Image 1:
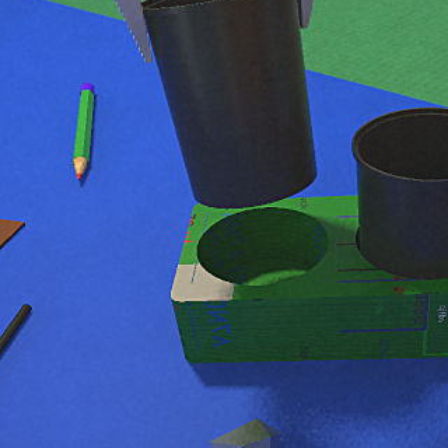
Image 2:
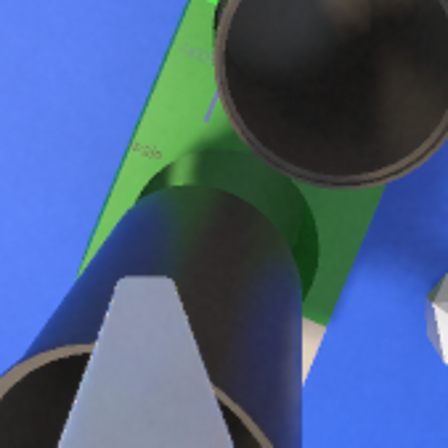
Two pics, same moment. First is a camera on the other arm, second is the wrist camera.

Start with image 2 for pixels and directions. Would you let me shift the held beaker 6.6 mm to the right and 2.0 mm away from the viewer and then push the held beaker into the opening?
Not yet. Swing the held beaker's tail end 10° to the right, pivoting on its leading end. Then make that move, and slide it straight in.
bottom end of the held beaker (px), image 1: (254, 181)
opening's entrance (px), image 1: (262, 243)
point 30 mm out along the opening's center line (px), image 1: (255, 181)
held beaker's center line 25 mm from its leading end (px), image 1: (243, 122)
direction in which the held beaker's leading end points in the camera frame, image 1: [0.17, 0.85, 0.50]
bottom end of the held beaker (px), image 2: (199, 284)
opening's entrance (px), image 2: (221, 245)
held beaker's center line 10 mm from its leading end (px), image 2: (192, 306)
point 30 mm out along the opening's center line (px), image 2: (226, 300)
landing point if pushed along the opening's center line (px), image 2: (198, 239)
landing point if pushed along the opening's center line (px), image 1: (261, 234)

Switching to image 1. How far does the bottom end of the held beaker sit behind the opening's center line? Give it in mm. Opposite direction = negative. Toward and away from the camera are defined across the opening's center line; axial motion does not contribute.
6.9
